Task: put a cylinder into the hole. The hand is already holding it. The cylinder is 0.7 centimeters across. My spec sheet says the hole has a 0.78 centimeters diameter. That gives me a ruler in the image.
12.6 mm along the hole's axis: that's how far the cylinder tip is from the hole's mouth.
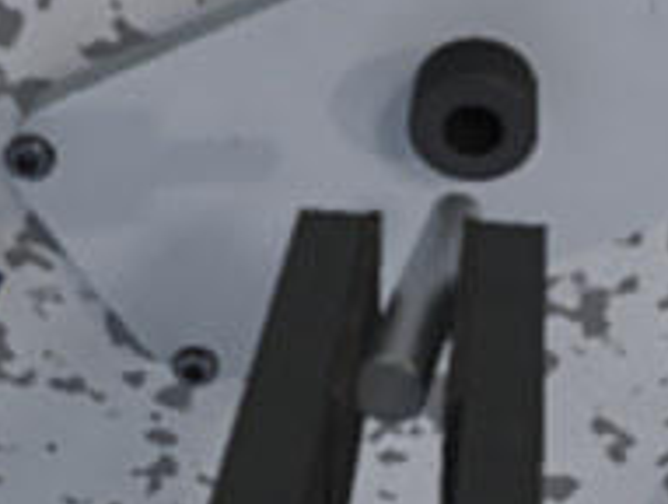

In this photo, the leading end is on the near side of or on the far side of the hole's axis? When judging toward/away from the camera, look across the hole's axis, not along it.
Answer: Far side

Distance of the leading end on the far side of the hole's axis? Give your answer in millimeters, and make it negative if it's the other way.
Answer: 4.0

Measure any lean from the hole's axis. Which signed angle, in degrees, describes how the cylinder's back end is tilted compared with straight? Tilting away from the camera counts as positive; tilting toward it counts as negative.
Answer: -14°

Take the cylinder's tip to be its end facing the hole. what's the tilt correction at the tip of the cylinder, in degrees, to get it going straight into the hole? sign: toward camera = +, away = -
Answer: +14°

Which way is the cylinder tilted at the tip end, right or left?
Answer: Right

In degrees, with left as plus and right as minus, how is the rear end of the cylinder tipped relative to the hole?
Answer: +8°
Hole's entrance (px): (473, 130)
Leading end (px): (458, 219)
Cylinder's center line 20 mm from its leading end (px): (426, 298)
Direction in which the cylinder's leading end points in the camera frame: [0.15, -0.25, 0.96]
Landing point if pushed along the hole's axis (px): (463, 156)
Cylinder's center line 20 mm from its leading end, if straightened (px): (449, 339)
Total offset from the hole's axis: 4.1 mm
